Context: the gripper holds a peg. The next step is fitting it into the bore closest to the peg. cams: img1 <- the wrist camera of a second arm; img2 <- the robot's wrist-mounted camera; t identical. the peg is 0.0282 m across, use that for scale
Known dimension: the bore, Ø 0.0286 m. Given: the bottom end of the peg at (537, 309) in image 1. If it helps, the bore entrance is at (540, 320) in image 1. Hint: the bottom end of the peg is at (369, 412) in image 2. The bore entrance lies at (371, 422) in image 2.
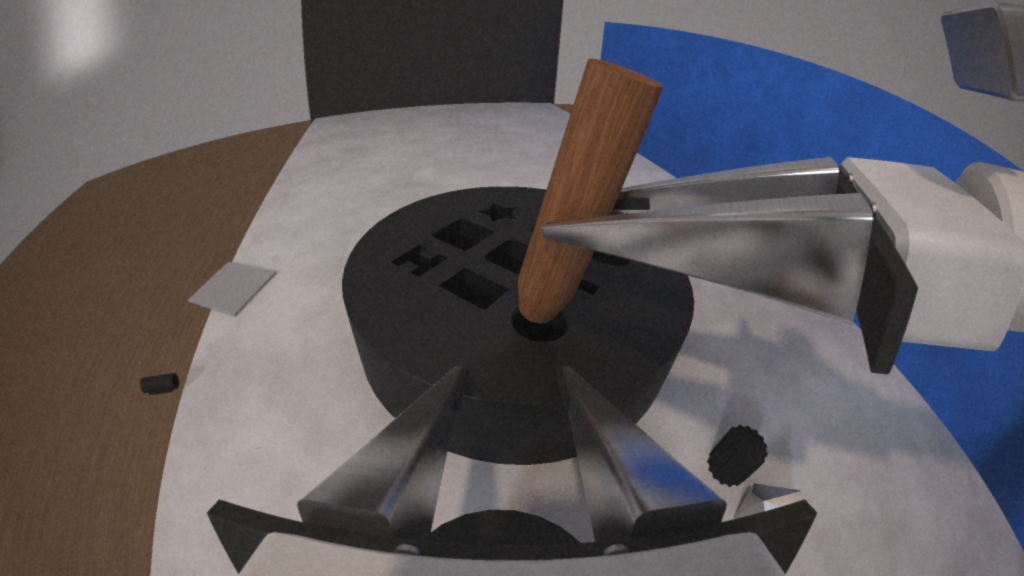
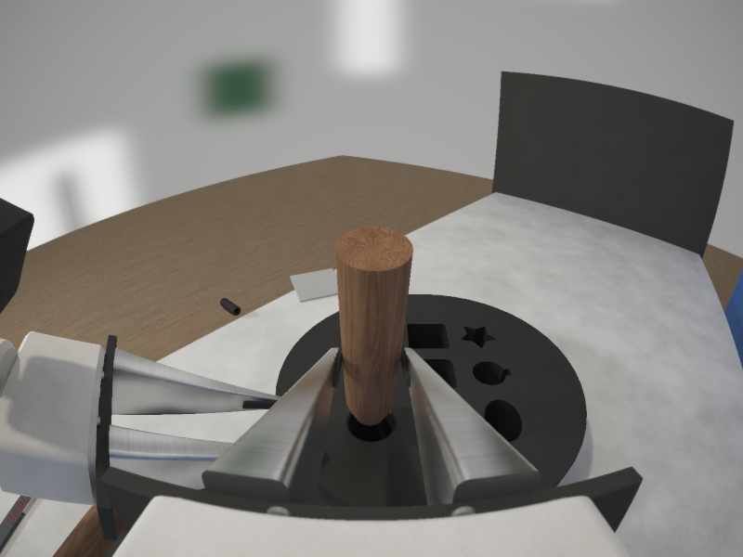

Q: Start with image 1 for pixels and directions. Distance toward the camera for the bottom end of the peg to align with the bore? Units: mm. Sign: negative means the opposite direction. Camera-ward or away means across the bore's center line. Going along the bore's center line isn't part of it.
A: 0.2
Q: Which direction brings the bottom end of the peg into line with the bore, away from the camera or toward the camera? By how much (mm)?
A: toward, 0.2 mm
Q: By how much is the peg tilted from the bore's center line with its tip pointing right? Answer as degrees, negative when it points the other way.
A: -10
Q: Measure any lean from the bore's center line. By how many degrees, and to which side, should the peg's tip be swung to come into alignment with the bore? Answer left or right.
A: 10 degrees, right
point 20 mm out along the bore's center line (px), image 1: (544, 290)
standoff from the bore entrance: 7.4 mm
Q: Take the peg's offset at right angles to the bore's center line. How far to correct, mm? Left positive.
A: -2.6 mm
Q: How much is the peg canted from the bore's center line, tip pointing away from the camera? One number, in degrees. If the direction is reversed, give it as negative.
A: 4
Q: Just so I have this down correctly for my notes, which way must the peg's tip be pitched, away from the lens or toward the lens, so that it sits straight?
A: Toward
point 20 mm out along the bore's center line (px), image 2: (371, 401)
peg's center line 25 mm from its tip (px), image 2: (370, 391)
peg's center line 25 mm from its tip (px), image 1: (551, 273)
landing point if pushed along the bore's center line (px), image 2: (369, 419)
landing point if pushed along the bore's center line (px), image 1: (535, 319)
